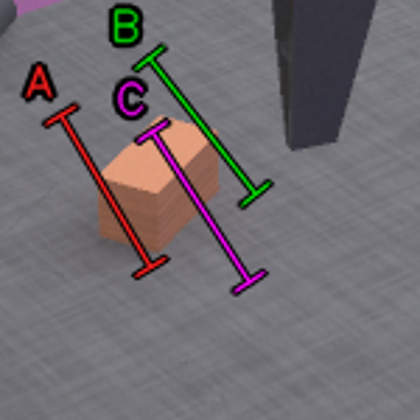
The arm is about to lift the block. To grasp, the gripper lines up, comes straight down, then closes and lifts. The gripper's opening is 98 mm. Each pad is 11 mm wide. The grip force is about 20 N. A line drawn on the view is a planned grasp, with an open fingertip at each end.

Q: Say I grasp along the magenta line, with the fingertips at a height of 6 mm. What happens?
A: It's held firmly, and lifts cleanly.
